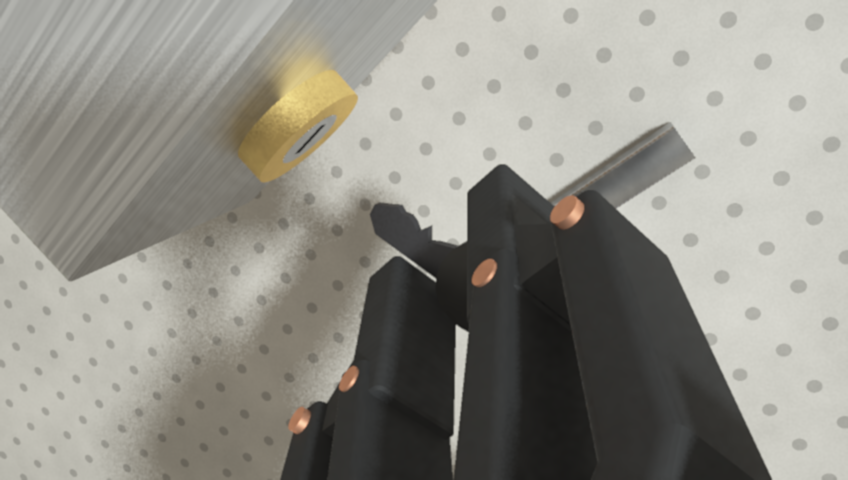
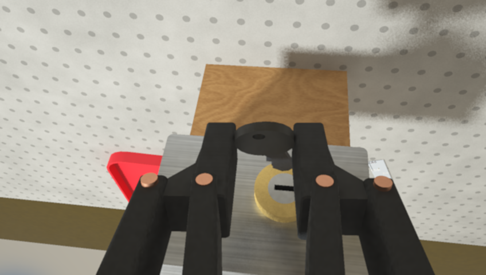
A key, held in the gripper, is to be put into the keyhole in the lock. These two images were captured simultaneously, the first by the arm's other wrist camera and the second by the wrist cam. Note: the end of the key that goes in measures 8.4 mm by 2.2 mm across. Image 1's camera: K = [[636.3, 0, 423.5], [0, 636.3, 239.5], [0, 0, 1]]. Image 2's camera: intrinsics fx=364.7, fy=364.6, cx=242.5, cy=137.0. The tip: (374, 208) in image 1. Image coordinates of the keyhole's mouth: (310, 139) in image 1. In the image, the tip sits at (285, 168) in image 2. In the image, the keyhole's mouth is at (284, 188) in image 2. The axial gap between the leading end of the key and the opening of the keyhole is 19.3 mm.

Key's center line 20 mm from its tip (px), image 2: (270, 148)
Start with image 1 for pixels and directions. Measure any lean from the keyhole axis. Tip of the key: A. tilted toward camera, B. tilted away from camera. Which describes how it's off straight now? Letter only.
B
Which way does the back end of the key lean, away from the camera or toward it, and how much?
Toward the camera, 14.5 degrees.
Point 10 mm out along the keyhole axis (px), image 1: (342, 175)
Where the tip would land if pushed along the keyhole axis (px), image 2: (283, 188)
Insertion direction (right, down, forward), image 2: [0.05, 0.53, 0.85]
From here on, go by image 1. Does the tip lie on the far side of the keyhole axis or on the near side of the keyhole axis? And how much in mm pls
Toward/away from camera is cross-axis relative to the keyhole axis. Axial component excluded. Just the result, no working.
1 mm to the near side
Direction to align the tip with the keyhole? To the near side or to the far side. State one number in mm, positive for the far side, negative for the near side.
1
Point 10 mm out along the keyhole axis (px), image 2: (285, 178)
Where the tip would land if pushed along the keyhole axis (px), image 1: (311, 137)
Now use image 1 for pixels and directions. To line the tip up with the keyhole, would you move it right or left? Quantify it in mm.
0 mm
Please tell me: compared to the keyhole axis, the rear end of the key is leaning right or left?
Right
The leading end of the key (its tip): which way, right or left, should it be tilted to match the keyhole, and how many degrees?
Right, 11.5°
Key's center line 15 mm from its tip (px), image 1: (432, 250)
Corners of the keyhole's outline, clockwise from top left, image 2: (274, 184), (294, 186), (294, 191), (274, 189)
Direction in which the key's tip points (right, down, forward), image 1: [-0.79, -0.57, 0.21]
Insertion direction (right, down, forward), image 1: [-0.67, -0.74, -0.03]
